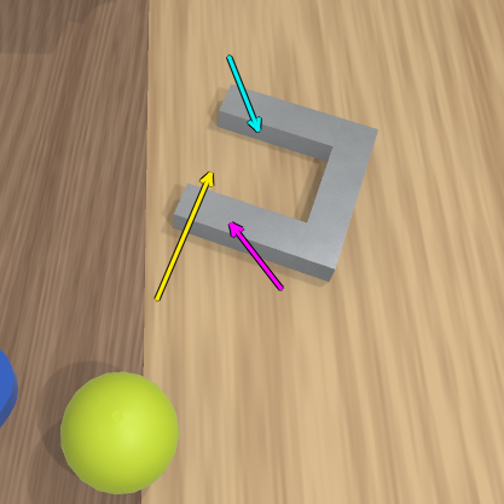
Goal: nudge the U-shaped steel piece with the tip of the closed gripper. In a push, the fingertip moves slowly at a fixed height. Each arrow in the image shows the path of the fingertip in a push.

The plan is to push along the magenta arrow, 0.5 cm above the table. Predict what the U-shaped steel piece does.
It slides, and turns clockwise by about 15° (seen from above).
